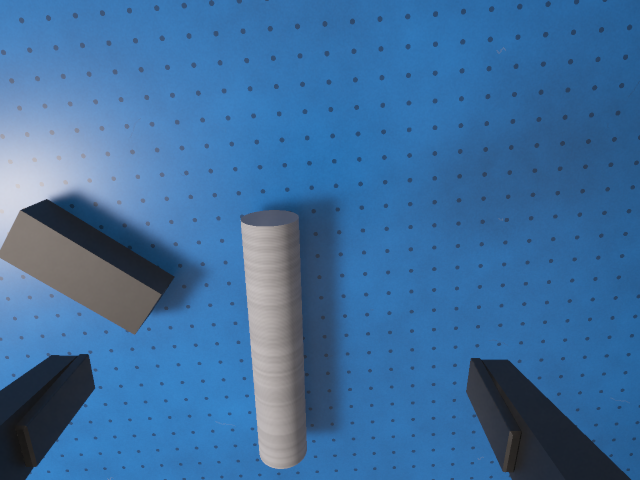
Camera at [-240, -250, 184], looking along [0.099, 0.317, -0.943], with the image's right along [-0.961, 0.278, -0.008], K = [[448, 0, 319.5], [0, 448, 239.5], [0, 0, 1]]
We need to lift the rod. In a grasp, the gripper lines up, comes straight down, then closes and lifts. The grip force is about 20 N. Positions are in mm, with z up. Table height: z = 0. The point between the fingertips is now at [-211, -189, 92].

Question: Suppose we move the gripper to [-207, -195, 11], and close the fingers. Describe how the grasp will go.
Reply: It's held firmly, and lifts cleanly.
